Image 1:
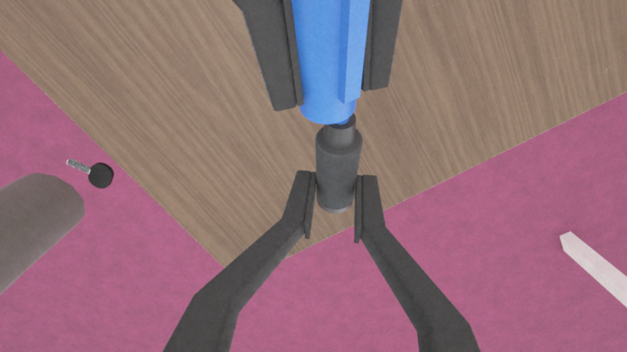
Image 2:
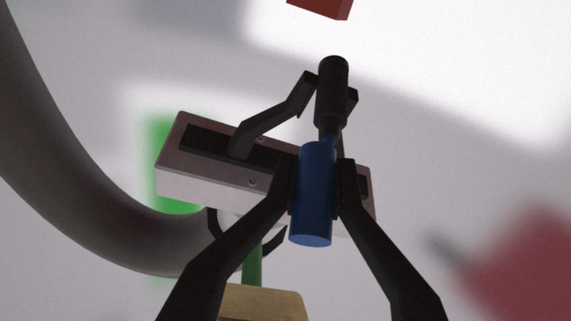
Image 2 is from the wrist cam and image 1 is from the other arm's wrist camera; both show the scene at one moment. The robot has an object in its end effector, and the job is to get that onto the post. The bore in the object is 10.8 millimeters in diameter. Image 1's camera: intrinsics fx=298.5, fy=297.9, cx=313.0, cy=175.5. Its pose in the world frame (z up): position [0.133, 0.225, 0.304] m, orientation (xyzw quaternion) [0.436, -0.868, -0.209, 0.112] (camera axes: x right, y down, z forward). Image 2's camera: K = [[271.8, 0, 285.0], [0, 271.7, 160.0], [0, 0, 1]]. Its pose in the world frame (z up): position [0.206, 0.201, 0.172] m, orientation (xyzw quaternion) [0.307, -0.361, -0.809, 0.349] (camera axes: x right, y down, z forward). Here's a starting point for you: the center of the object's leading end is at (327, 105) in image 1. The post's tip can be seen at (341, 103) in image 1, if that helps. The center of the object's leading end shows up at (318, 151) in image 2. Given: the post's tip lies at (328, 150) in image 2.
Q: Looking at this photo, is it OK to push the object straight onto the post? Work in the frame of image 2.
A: Not yet. Shift the object 4.0 mm right. Then push it straight on.
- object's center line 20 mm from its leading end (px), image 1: (327, 30)
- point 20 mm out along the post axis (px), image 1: (346, 29)
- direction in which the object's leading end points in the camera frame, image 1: [0.04, 0.60, 0.80]
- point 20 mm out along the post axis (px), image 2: (325, 196)
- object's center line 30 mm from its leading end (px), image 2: (311, 222)
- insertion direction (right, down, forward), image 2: [0.13, -0.87, 0.48]
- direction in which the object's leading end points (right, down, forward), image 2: [0.14, -0.85, 0.51]
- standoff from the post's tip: 0.4 mm
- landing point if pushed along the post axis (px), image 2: (318, 150)
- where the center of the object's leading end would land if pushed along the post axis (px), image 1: (327, 106)

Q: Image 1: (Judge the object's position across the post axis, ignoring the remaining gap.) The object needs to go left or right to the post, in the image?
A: Right

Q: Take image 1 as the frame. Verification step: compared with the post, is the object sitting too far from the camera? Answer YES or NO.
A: NO

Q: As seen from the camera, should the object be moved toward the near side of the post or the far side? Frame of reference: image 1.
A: far
